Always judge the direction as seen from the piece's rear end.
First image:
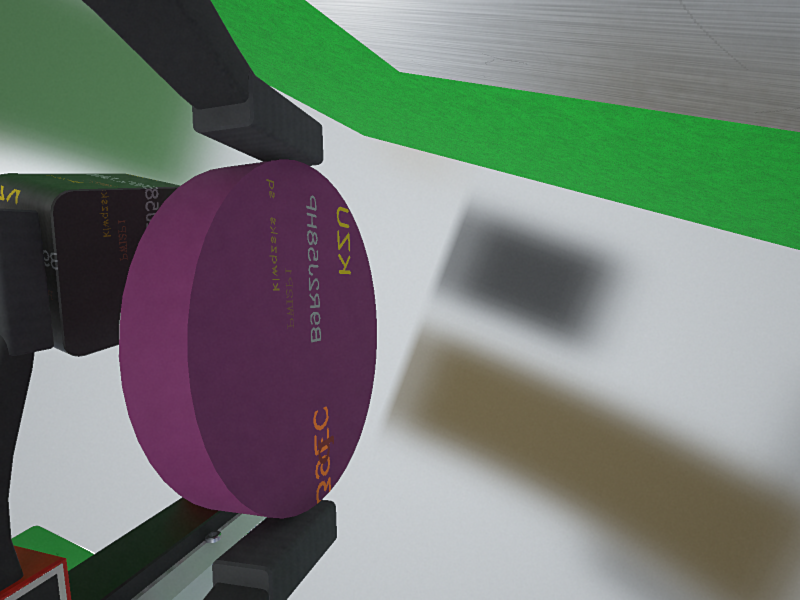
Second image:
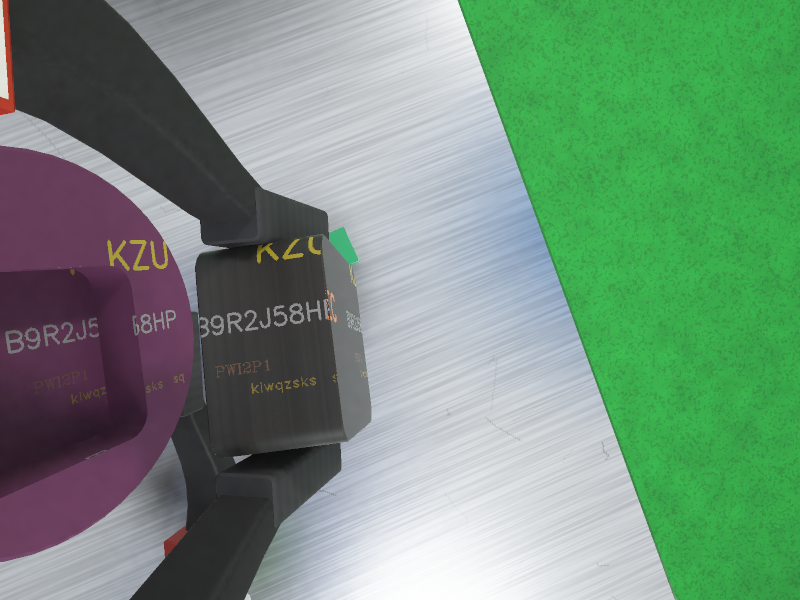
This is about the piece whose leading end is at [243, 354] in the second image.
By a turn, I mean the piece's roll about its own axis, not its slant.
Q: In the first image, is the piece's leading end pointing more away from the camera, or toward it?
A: toward
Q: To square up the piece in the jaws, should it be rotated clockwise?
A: no
